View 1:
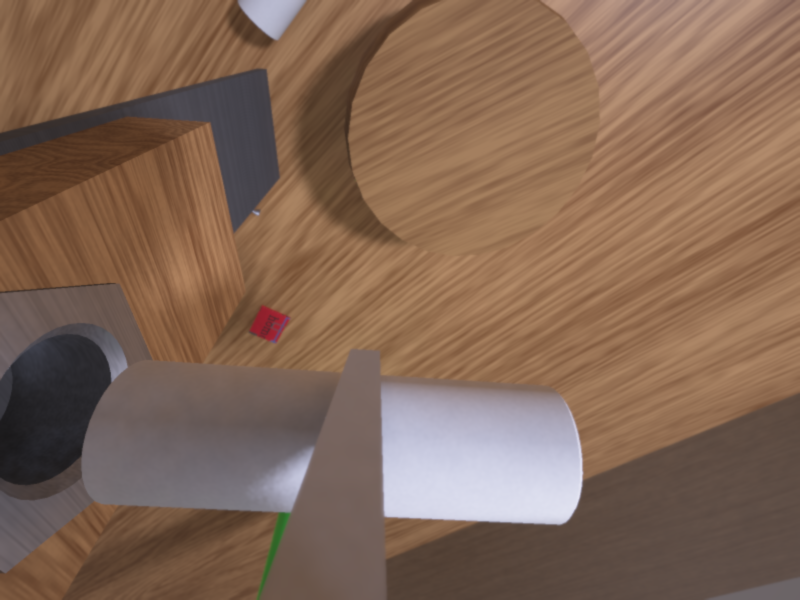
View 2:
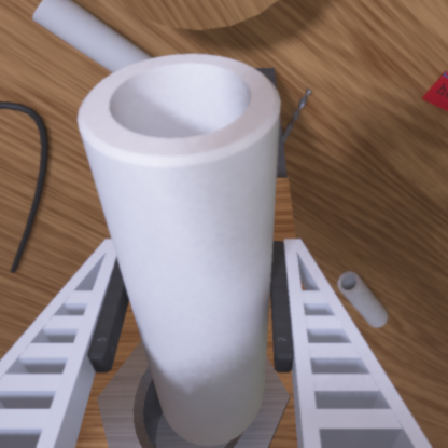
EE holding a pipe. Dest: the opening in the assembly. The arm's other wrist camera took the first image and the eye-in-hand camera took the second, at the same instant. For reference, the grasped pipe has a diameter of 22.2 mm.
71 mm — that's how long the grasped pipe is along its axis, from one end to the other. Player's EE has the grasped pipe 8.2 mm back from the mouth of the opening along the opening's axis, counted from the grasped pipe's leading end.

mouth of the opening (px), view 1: (71, 405)
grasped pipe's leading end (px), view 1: (135, 427)
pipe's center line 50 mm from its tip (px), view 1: (433, 444)
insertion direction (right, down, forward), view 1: [-1.00, -0.05, -0.04]
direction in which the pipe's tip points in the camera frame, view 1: [-1.00, -0.08, -0.05]
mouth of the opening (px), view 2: (193, 397)
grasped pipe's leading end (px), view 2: (212, 380)
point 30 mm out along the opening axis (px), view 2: (175, 325)
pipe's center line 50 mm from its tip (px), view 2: (195, 221)
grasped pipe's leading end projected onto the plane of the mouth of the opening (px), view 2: (215, 397)
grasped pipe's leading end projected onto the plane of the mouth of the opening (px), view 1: (84, 426)

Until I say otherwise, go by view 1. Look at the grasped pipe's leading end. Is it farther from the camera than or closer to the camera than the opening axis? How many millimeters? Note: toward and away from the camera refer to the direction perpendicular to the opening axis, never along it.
farther, 4 mm

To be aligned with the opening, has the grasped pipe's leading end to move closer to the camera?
yes

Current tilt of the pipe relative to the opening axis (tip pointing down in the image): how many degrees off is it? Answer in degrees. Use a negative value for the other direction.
-1

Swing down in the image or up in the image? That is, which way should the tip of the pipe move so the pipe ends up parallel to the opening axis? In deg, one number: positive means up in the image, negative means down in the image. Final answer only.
-1

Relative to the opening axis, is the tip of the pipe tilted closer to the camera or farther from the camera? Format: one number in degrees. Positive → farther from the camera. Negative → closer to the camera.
-1
